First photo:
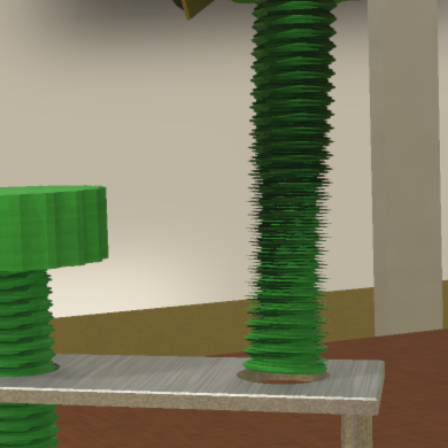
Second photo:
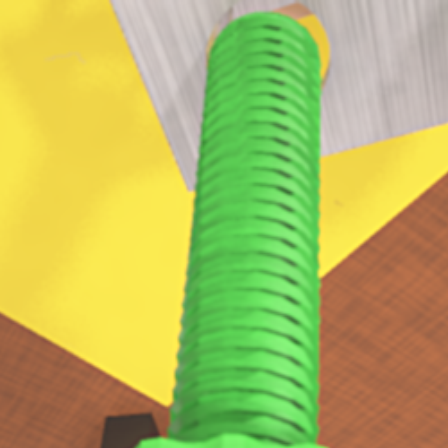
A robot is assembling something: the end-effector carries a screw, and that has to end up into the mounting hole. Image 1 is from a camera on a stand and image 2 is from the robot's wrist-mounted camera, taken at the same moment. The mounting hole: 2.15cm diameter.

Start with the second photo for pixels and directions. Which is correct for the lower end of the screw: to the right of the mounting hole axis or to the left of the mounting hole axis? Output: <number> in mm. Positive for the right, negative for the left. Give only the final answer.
-0.6
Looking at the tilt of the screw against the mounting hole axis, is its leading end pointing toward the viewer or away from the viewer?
Toward
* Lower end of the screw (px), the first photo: [284, 370]
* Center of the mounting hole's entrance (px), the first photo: [282, 374]
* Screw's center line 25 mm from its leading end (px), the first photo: [287, 263]
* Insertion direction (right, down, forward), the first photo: [0.04, 1.00, 0.07]
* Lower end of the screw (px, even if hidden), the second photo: [264, 66]
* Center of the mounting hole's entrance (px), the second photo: [267, 62]
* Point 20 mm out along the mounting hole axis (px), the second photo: [264, 129]
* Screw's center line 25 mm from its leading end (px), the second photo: [258, 168]
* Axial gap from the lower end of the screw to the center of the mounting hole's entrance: 1.1 mm
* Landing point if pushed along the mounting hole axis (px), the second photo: [264, 62]
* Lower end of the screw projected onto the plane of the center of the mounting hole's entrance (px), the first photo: [285, 374]
